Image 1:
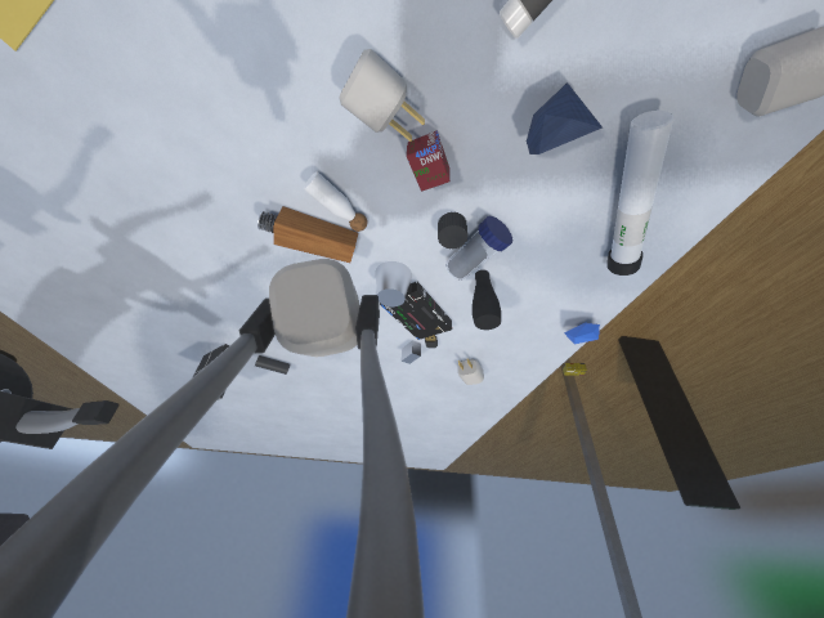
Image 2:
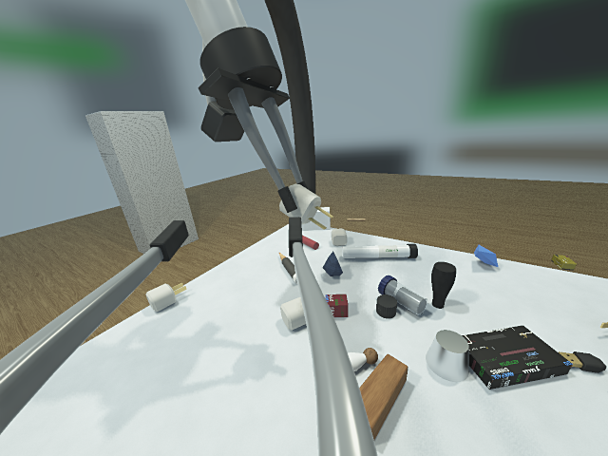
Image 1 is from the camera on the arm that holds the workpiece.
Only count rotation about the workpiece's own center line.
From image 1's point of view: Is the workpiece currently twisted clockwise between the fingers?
no

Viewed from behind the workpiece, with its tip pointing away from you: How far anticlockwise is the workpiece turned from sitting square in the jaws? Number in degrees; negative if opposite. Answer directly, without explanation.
10

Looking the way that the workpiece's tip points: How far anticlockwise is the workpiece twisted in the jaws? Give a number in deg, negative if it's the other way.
10
